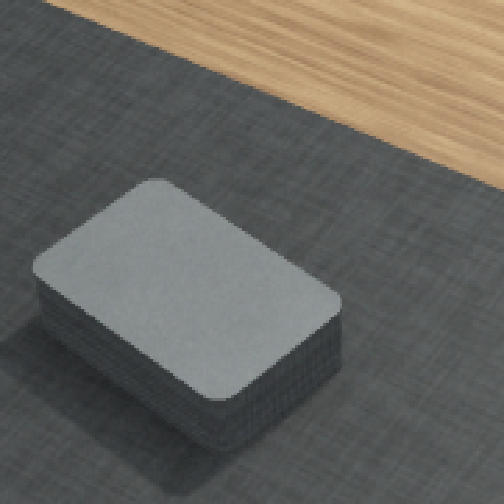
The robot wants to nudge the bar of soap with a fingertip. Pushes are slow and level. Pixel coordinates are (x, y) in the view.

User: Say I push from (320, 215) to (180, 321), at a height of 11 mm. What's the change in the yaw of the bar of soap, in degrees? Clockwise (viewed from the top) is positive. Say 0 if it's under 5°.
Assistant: 0
